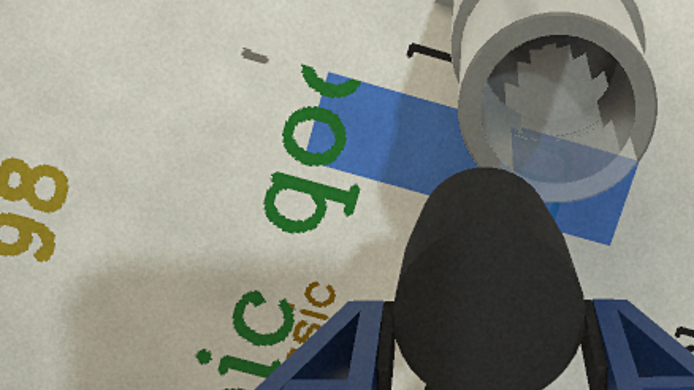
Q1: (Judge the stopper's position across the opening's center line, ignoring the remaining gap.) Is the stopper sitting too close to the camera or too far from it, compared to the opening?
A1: Too far
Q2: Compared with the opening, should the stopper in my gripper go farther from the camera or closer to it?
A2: It should go closer to the camera.
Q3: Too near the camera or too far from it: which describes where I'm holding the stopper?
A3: Too far from it.
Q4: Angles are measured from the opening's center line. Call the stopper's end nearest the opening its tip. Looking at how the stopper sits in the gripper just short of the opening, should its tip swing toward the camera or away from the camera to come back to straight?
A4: Its tip should swing 2° toward the camera.
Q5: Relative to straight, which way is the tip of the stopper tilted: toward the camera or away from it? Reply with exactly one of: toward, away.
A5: away
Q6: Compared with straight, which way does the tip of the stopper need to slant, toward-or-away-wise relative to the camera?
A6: Toward the camera
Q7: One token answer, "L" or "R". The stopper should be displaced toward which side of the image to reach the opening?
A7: R
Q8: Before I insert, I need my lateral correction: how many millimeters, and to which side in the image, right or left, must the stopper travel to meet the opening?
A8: 10.7 mm, right
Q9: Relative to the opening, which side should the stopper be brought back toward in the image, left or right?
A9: Right
